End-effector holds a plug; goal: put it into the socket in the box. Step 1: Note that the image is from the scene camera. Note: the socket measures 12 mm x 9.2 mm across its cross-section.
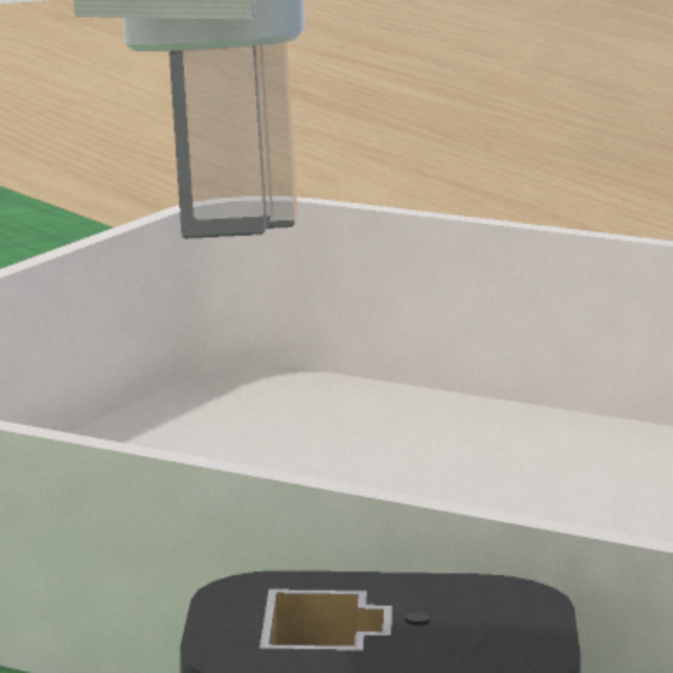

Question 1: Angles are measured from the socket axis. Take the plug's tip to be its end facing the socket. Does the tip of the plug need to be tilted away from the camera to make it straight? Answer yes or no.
yes

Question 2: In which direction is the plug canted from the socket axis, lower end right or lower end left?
Right

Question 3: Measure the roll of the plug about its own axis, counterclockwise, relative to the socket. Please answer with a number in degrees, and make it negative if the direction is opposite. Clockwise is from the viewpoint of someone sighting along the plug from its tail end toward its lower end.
0

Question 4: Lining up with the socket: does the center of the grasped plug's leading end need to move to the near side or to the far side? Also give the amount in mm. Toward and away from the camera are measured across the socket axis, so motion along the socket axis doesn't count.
Near side, 0.2 mm

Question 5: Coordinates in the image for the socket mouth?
x=314, y=619

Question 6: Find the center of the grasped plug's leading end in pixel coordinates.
x=228, y=227

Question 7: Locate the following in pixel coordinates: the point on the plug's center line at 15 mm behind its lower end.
x=216, y=41

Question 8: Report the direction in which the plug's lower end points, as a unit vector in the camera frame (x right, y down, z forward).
[0.07, 0.99, 0.12]

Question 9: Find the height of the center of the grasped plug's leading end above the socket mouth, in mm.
33.6 mm

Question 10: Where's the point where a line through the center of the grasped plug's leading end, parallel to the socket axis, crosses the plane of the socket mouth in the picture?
x=233, y=618

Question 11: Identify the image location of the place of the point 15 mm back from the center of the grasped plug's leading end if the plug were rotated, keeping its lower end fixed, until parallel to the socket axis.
x=226, y=43
